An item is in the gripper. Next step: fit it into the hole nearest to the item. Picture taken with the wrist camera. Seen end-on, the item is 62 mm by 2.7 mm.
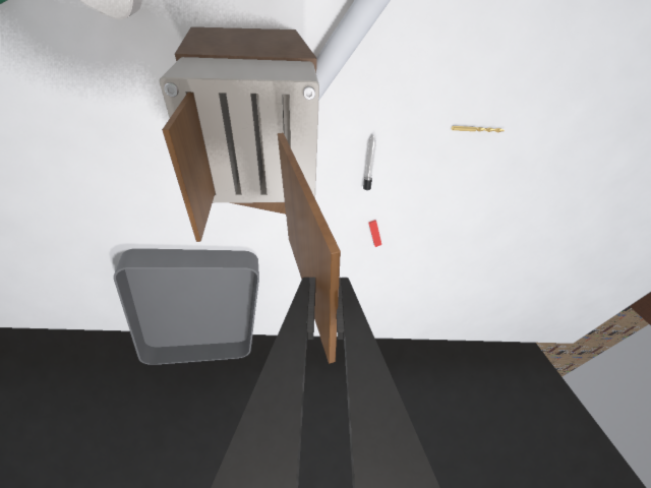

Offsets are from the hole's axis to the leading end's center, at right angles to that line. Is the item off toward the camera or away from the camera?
away from the camera

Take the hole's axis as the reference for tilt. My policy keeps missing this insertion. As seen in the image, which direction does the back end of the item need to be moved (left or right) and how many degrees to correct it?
Left, 11.4 degrees

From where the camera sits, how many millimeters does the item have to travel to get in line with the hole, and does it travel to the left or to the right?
1.0 mm, to the right

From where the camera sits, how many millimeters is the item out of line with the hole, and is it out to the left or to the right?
1.0 mm, to the left

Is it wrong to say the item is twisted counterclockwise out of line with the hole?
No

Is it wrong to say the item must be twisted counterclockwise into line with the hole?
Yes
